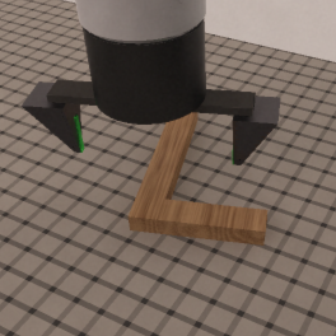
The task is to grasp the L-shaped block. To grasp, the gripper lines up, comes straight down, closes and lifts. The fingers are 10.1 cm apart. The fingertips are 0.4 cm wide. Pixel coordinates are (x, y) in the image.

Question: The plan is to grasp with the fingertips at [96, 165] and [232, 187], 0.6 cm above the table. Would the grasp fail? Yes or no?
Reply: No
